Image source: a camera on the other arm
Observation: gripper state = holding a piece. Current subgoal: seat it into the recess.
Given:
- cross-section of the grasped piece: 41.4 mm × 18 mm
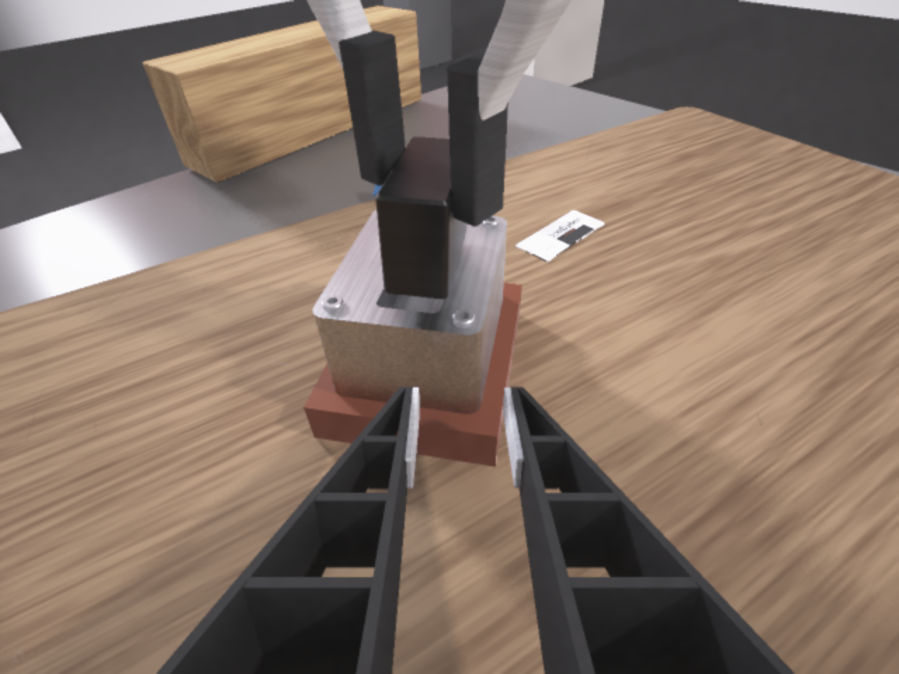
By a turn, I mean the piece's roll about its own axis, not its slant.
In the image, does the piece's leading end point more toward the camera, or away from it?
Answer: Away
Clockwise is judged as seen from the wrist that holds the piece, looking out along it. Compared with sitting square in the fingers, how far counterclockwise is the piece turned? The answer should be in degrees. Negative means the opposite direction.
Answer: +31.7
